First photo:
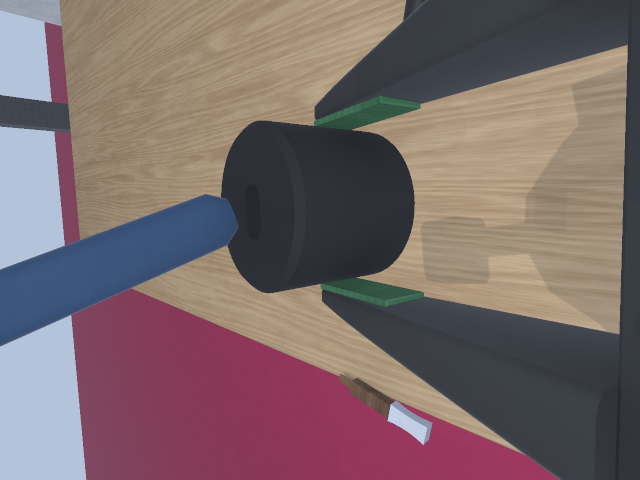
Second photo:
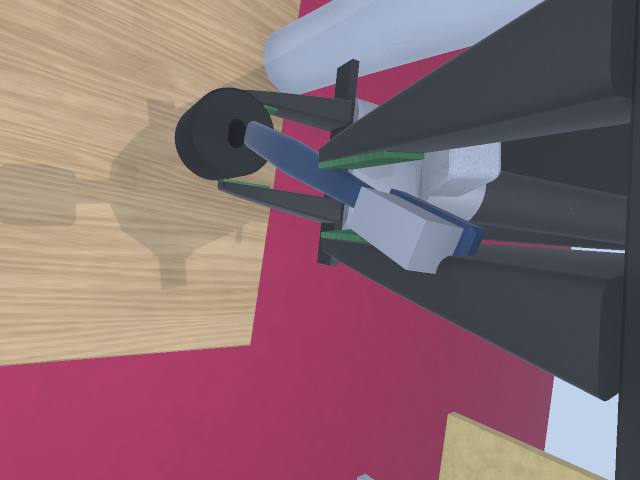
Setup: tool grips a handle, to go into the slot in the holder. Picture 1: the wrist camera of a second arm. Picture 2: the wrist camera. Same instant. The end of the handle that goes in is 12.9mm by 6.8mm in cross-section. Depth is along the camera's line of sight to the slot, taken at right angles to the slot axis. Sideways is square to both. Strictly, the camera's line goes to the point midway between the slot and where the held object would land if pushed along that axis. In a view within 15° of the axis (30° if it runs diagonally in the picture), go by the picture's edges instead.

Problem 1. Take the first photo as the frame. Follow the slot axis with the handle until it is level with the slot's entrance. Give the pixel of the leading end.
(259, 212)
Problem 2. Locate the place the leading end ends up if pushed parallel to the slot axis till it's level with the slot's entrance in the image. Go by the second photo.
(244, 135)
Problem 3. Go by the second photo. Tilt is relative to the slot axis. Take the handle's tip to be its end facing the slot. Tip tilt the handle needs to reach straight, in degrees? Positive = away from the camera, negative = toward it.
-15°
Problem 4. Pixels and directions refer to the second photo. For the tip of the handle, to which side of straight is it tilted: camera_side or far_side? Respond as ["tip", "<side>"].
["tip", "far_side"]
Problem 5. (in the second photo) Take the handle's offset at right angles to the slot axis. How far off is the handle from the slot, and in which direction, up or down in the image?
2 mm down
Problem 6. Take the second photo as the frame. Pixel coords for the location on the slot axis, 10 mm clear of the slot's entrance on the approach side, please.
(244, 130)
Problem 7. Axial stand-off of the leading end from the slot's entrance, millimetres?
8 mm
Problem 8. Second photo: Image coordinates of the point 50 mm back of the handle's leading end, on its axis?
(283, 152)
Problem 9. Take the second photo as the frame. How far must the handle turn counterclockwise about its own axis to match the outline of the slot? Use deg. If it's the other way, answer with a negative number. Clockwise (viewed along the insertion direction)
3
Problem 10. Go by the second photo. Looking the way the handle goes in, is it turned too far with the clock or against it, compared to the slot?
With it
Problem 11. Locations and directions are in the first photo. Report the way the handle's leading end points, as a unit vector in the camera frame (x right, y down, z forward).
[0.79, -0.40, 0.46]
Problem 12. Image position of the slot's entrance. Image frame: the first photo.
(252, 212)
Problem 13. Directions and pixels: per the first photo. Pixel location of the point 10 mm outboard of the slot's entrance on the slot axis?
(214, 213)
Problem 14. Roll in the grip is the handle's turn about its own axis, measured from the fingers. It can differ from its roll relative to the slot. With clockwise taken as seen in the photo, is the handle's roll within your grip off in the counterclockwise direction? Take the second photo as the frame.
No
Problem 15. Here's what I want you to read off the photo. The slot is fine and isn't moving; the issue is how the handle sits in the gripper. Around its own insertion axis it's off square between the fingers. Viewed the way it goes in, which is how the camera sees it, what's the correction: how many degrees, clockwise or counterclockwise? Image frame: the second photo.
14 degrees counterclockwise
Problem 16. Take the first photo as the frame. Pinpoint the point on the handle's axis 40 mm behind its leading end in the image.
(41, 291)
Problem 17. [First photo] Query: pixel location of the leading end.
(231, 214)
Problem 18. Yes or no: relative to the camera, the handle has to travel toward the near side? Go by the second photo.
Yes
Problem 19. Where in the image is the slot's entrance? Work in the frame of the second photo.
(236, 133)
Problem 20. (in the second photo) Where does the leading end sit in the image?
(250, 133)
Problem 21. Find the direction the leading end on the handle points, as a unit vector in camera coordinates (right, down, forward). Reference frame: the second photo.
[-0.41, -0.38, 0.83]
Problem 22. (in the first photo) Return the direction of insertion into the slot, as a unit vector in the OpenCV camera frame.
[0.81, -0.08, 0.59]
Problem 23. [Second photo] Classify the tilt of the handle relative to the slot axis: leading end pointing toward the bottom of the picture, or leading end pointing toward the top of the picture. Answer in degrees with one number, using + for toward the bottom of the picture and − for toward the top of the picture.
-13
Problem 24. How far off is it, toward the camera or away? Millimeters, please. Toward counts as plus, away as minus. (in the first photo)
+4 mm
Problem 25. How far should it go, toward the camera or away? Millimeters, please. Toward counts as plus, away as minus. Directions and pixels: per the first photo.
-4 mm
